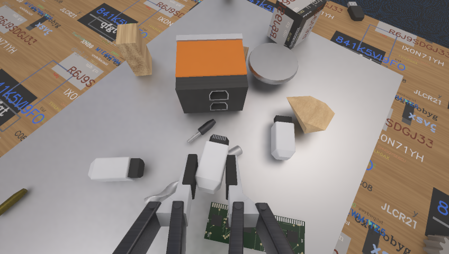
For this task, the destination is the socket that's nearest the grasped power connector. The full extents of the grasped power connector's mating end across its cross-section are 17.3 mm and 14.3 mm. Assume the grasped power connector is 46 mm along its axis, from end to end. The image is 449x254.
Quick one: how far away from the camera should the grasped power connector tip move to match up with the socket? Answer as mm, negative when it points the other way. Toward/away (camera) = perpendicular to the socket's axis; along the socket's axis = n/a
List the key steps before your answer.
Leading end at [219, 139], socket at [218, 95]
Gap along the axis ≈ 45.3 mm
Pushed straight in, it lands at [216, 96]
Its miss has a component of 1.0 px away from the camera
Scale that way ≈ 0.55 px/mm
Offset = 1.0 / 0.55 = 1.8 mm
=> -1.8

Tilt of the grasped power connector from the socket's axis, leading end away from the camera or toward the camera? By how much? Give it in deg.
11 degrees away

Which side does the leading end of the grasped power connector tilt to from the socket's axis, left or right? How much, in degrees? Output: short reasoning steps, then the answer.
Leading end at [219, 139]
30 mm back along its center line: [211, 171]
If it were straight, that would be at [221, 173]
The difference has a component of 10.3 px left
At about 1.22 px/mm, that's 10.3 / 1.22 = 8.4 mm
Its back end leans asin(8.4 / 30) = 16° that way, so its leading end points right
=> 16 degrees right

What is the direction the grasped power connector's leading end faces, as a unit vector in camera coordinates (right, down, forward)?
[0.22, -0.81, 0.55]
